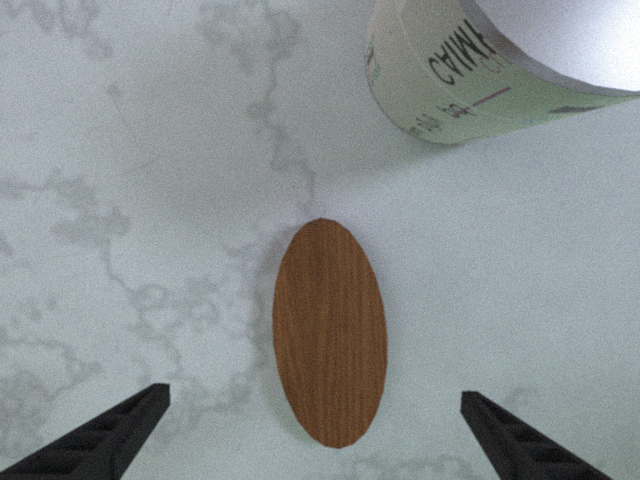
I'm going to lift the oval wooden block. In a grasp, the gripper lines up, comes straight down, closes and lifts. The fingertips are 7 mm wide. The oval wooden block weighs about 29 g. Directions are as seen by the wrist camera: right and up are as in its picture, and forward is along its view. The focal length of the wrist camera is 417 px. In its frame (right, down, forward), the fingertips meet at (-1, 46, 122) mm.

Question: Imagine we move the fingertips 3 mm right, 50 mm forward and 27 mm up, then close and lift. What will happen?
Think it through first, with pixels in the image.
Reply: Open fingertips: (221, 283) and (426, 289)
Their height above the table: 16 mm
Way in: clear.
Between the pads: nothing. They close 4 mm short of it.
Answer: The fingers miss it, and close on air.
